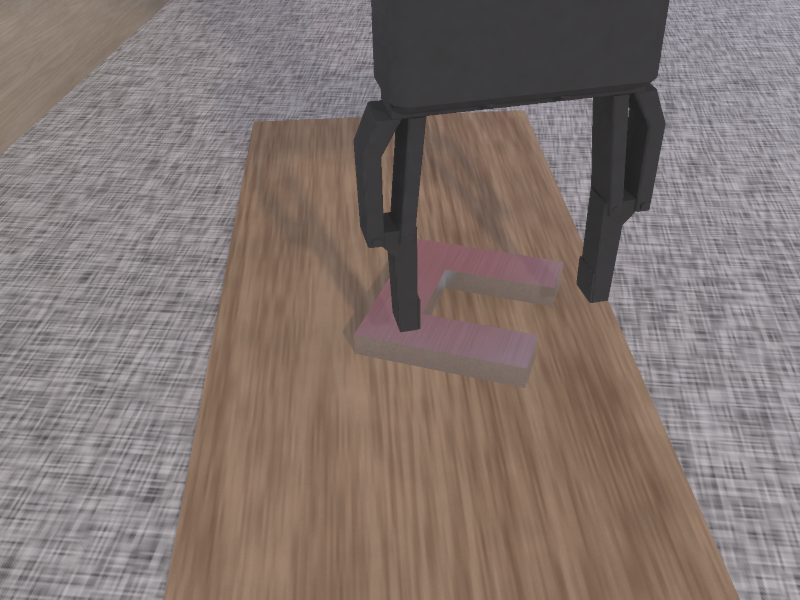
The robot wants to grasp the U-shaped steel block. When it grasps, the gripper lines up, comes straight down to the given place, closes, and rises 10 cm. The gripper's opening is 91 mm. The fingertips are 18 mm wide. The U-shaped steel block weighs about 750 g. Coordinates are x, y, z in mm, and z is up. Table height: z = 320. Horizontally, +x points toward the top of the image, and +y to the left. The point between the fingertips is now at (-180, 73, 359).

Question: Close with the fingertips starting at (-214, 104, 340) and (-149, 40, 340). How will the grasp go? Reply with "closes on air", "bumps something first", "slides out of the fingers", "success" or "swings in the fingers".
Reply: closes on air
